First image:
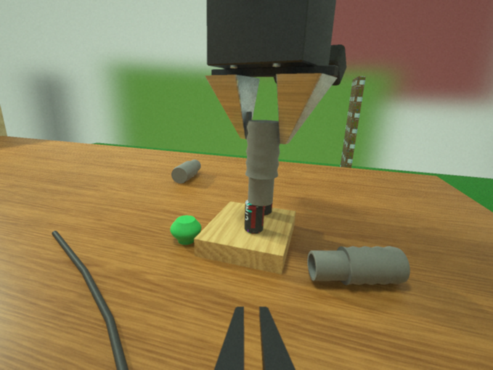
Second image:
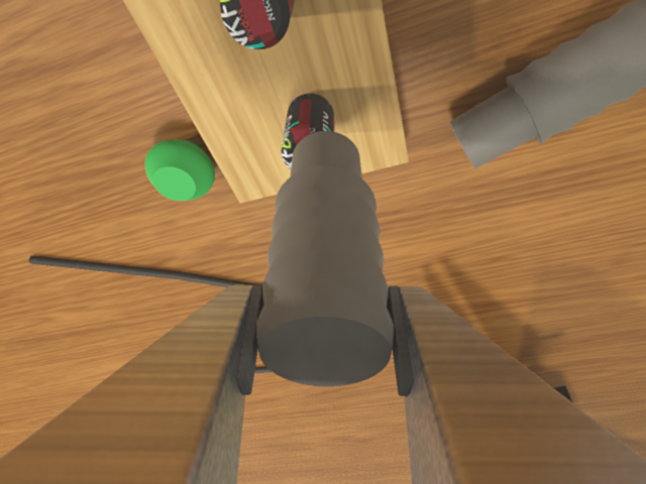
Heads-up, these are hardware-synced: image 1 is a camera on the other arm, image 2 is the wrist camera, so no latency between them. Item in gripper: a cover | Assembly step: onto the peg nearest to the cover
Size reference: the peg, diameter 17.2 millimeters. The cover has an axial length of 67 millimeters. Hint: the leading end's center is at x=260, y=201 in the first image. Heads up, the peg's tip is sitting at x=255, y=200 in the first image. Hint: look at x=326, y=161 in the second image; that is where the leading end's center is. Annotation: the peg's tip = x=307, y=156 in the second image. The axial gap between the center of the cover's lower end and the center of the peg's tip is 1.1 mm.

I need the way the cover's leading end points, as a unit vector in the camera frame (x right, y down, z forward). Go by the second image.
[0.01, -0.70, 0.71]

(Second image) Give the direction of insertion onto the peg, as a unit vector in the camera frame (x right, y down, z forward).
[0.01, -0.70, 0.71]

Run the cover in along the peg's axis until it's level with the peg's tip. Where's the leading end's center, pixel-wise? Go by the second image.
x=326, y=159

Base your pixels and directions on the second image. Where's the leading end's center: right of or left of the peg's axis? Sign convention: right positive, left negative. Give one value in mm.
5.8

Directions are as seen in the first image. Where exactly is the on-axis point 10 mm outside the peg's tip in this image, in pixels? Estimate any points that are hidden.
x=255, y=189

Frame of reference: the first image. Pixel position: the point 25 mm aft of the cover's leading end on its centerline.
x=261, y=173

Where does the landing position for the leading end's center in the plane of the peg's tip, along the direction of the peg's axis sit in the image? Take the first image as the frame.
x=260, y=202

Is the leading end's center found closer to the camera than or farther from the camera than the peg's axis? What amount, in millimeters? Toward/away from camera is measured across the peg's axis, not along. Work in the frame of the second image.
0.8 mm farther

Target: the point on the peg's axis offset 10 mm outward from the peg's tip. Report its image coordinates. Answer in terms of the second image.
x=306, y=174

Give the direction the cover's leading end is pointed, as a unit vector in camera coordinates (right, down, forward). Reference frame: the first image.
[-0.03, 0.96, 0.29]

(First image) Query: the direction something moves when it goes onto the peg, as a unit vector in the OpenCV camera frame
[-0.03, 0.96, 0.29]
